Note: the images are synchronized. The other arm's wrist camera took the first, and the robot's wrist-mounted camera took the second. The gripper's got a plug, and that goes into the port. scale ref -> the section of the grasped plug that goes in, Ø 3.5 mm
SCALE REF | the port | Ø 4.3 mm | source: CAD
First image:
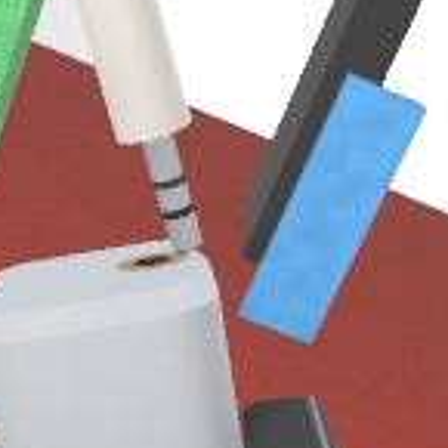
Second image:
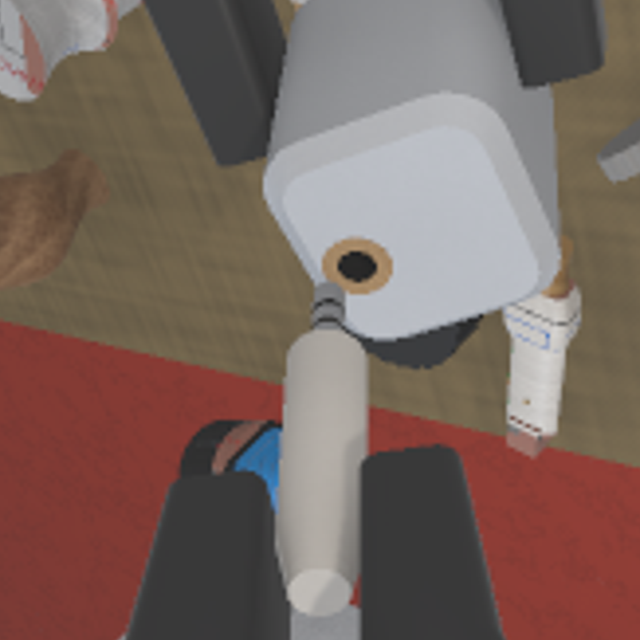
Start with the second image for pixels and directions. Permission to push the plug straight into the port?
Not yet. Swing the plug's rear end 3° left and 9° to the far side, pivoting on its tip. Move the plug 2.8 mm right and 3.8 mm to the near side. Then slide it straight in.
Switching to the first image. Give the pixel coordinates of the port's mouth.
[152, 261]
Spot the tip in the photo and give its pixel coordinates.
[188, 248]
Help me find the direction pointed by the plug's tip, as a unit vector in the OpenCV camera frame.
[0.27, 0.87, 0.42]
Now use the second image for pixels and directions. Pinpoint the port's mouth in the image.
[357, 266]
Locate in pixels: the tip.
[329, 292]
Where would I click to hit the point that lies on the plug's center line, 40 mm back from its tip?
[321, 523]
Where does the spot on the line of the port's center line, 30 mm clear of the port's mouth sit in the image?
[337, 464]
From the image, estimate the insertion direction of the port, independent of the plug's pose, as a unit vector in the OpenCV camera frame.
[0.06, -0.73, 0.68]
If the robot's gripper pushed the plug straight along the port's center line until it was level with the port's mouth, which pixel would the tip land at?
[329, 290]
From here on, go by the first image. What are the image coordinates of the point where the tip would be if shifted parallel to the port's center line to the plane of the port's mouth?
[189, 251]
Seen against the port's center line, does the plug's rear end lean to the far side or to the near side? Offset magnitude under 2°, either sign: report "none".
near side
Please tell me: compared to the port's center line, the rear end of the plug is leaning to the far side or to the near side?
near side
